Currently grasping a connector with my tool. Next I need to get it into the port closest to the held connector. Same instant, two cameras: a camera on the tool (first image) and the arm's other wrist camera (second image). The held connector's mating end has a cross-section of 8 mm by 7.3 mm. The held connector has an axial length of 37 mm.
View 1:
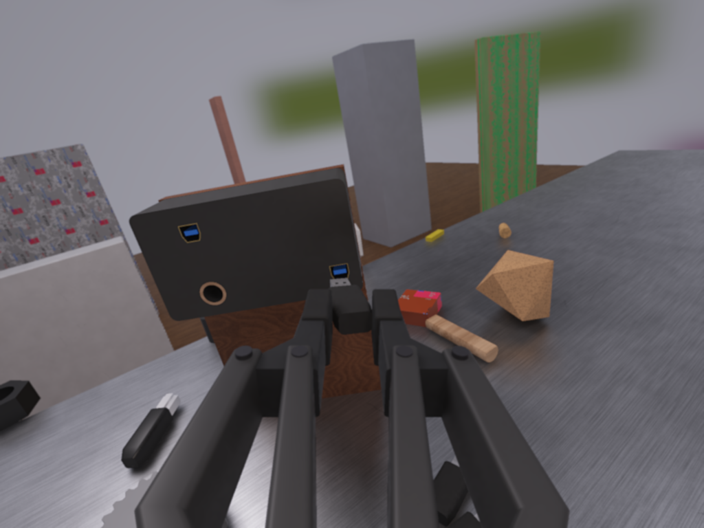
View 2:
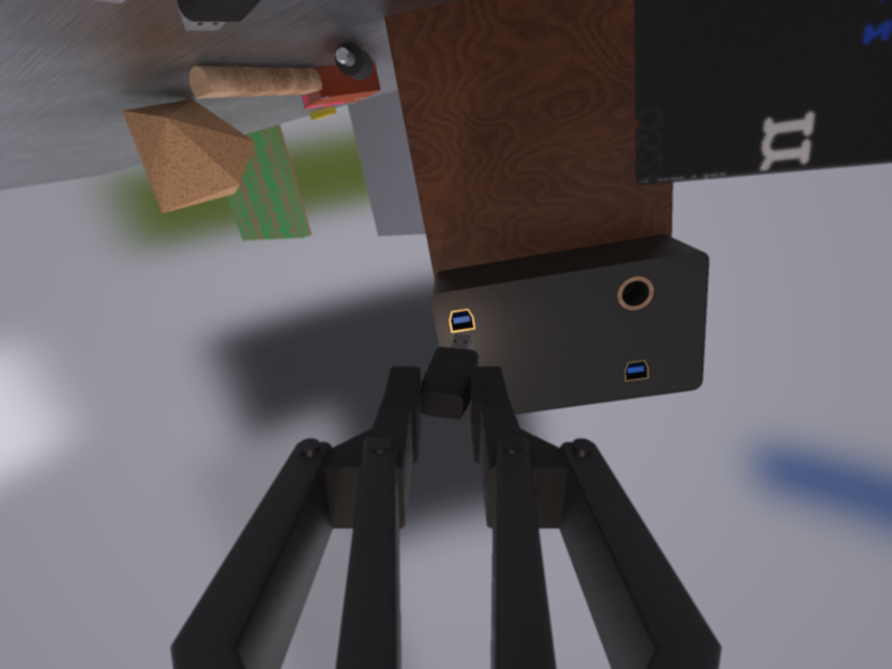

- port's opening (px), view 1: (339, 272)
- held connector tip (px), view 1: (338, 285)
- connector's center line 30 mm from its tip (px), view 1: (351, 314)
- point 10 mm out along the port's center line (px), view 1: (339, 281)
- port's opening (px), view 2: (461, 320)
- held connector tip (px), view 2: (463, 342)
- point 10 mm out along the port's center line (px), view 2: (461, 330)
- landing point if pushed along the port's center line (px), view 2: (462, 323)
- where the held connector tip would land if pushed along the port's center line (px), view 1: (339, 269)
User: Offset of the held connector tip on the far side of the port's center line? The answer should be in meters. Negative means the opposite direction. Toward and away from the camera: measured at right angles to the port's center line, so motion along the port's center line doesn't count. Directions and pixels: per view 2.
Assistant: +0.0014
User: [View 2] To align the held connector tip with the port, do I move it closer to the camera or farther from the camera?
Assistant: closer
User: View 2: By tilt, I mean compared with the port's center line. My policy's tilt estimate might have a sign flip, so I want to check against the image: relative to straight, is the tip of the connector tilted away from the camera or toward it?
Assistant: The tip is tilted toward the camera.
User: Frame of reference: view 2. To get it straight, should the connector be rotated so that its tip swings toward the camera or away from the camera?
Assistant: Away from the camera
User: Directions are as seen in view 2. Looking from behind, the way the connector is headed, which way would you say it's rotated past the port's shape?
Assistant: Clockwise.
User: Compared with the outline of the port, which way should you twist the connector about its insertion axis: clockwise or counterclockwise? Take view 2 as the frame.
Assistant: Twist it counterclockwise.
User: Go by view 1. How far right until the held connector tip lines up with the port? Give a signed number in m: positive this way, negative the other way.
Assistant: +0.0004
